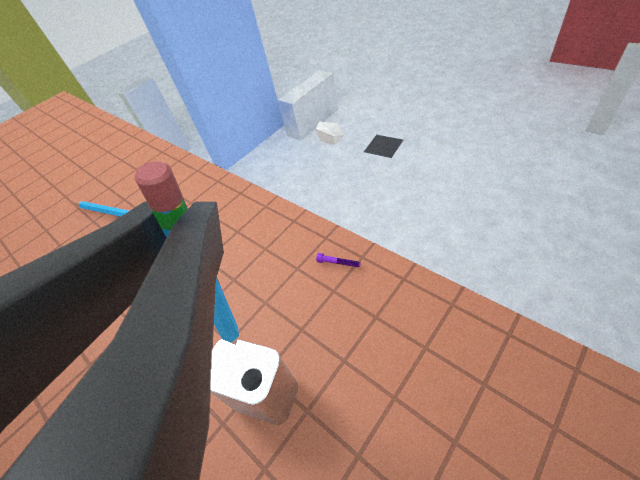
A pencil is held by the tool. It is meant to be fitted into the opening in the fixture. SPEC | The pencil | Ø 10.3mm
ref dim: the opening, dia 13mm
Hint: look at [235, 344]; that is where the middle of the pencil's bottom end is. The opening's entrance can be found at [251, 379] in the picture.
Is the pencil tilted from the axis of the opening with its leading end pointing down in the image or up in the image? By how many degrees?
Up, 1°
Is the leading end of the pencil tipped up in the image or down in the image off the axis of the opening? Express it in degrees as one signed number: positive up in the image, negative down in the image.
1
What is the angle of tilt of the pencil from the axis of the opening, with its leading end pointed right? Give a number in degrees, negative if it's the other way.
-9
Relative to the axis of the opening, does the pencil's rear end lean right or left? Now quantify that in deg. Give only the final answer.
Right, 9°
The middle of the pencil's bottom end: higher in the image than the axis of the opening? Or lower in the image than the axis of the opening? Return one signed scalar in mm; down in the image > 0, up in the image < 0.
-12
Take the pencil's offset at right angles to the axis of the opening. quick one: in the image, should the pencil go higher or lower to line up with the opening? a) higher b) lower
b
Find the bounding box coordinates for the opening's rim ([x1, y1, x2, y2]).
[241, 368, 261, 390]
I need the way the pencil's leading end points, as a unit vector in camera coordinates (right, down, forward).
[0.00, 0.63, 0.78]
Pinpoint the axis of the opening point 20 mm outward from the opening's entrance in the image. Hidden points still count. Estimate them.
[240, 367]
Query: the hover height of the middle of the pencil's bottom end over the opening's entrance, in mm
24 mm
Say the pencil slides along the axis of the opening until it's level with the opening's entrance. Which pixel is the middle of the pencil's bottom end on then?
[248, 359]
